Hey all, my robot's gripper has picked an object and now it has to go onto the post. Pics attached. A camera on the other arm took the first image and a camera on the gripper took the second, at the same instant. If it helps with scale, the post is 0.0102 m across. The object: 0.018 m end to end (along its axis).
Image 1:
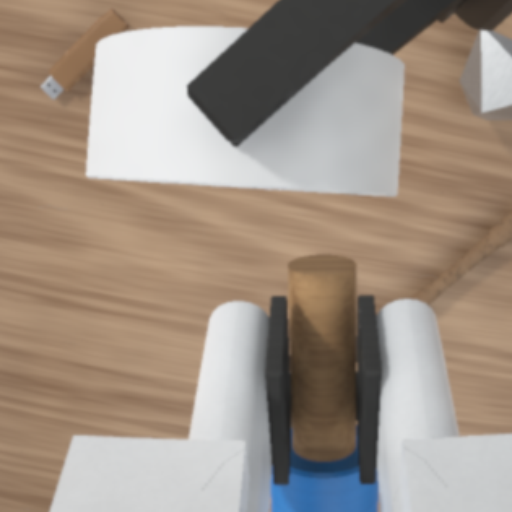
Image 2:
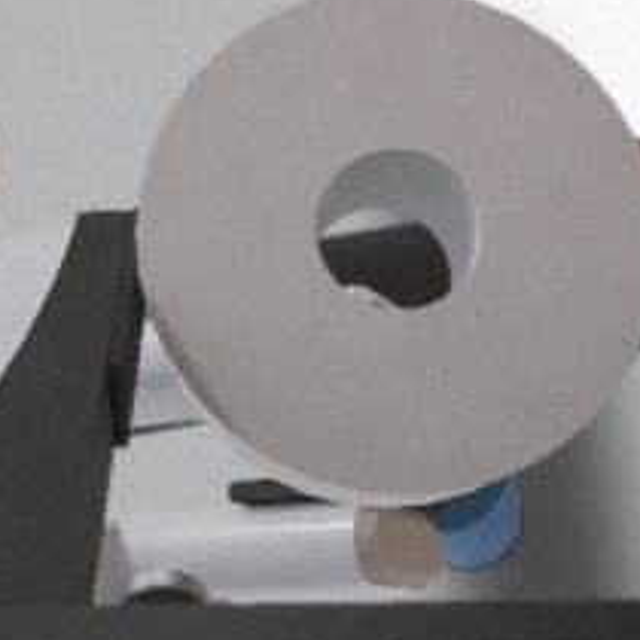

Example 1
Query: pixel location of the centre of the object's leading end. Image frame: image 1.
[241, 187]

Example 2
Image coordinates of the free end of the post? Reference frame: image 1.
[322, 264]

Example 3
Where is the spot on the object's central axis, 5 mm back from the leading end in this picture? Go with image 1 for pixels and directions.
[244, 152]

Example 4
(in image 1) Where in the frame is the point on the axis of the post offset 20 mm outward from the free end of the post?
[320, 129]

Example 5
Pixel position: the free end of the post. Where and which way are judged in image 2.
[407, 414]

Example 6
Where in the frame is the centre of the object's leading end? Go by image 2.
[379, 277]

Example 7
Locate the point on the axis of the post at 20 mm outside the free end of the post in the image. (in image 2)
[381, 372]

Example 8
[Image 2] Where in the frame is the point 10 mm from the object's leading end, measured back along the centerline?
[389, 252]

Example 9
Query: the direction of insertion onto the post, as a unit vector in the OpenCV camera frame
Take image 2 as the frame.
[0.22, 0.31, 0.92]

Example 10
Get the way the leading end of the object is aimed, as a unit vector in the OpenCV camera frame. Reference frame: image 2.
[0.00, 0.25, 0.97]

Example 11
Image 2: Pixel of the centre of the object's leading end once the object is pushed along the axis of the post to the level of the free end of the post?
[394, 310]

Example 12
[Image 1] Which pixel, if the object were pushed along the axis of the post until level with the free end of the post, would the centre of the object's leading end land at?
[244, 267]

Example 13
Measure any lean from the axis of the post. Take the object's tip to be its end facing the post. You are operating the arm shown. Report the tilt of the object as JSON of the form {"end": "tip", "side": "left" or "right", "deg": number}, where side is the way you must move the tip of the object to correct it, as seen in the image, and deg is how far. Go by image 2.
{"end": "tip", "side": "right", "deg": 12.6}

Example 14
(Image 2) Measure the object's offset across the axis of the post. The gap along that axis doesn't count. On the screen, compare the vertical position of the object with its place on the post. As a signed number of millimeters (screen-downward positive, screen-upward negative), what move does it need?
+11 mm

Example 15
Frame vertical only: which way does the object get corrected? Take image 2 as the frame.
Toward the bottom

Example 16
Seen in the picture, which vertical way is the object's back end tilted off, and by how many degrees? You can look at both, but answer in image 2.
Down, 4.2°

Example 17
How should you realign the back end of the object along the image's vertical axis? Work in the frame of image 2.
Tilt it up

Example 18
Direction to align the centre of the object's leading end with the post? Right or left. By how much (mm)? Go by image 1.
11 mm right
